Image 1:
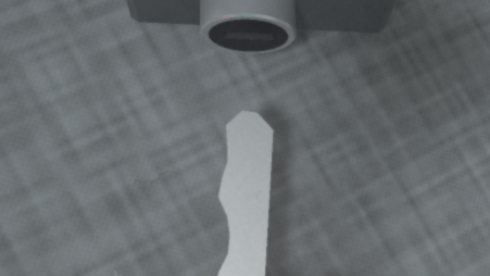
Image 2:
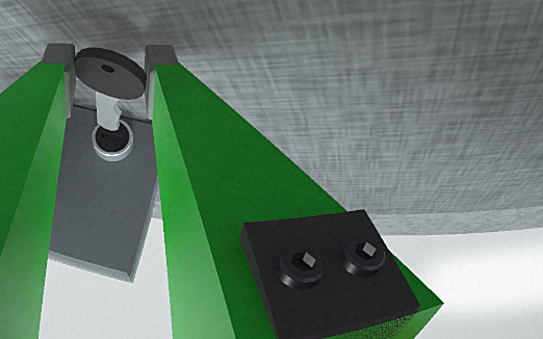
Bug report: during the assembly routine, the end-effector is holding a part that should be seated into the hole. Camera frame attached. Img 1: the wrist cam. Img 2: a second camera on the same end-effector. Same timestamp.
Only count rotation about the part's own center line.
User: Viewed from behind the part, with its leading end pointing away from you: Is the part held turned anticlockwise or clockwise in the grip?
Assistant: clockwise
